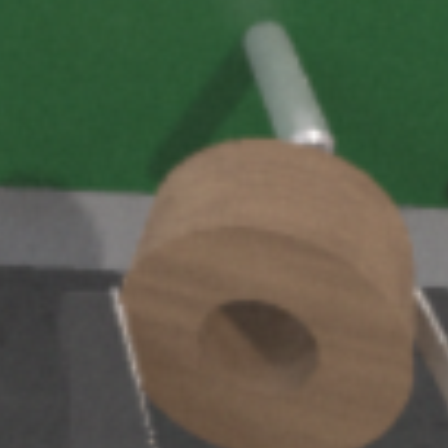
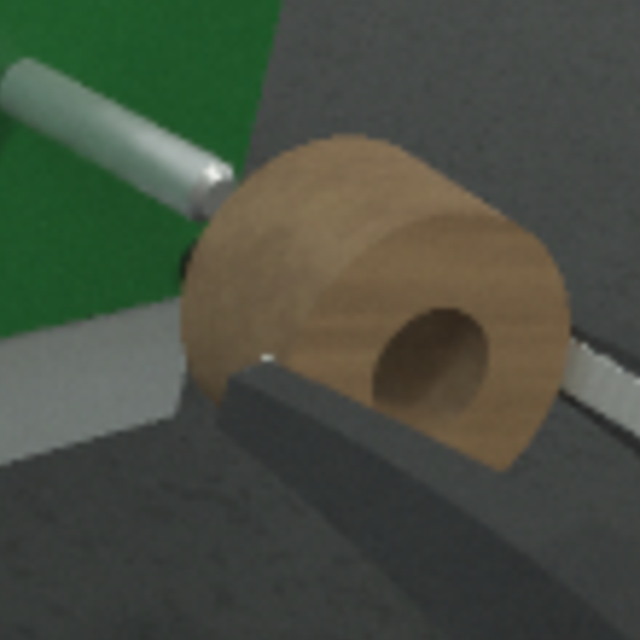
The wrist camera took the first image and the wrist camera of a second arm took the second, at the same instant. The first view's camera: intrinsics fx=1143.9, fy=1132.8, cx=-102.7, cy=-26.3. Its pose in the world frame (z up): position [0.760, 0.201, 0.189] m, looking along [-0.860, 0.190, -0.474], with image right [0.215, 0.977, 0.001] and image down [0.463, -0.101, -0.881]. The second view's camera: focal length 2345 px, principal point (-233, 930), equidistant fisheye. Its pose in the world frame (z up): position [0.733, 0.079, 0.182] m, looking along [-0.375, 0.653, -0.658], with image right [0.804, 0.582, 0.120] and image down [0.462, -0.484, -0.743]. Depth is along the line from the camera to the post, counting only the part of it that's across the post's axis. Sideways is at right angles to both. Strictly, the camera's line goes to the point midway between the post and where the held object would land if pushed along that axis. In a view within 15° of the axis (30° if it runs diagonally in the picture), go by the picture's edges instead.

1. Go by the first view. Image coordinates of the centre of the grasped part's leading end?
(275, 247)
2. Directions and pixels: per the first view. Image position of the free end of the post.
(311, 154)
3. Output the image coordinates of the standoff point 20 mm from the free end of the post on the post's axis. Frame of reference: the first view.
(352, 259)
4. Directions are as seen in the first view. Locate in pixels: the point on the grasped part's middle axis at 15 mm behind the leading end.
(260, 329)
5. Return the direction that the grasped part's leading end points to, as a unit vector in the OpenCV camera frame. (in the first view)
[0.38, -0.37, 0.85]
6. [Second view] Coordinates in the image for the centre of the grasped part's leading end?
(321, 287)
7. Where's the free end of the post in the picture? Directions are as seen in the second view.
(218, 197)
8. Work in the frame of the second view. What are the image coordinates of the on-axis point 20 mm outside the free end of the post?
(372, 286)
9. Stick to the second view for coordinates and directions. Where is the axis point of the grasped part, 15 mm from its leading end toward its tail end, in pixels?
(411, 356)
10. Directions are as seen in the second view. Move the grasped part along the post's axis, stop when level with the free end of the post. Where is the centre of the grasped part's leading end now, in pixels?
(157, 191)
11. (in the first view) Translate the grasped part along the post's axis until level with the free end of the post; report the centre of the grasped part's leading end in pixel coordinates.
(241, 139)
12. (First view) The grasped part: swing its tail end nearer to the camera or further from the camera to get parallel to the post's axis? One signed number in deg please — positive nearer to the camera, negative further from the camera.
-12
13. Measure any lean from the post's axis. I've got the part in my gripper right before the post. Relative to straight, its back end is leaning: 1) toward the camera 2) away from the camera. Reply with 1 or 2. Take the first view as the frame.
1
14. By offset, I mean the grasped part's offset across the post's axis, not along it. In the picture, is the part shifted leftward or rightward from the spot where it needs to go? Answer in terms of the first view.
It's shifted leftward.
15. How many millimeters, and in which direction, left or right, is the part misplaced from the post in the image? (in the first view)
7.7 mm, left
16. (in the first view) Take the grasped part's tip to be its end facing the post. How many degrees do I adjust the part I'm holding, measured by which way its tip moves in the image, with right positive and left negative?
-15°
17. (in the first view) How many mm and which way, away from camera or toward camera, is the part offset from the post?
5.5 mm toward the camera.
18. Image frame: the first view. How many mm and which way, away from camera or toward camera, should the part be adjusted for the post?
5.5 mm away from the camera.
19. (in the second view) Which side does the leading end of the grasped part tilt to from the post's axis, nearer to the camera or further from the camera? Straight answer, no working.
Further
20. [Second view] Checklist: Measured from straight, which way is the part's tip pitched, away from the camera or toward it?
The tip is pitched 18° away from the camera.
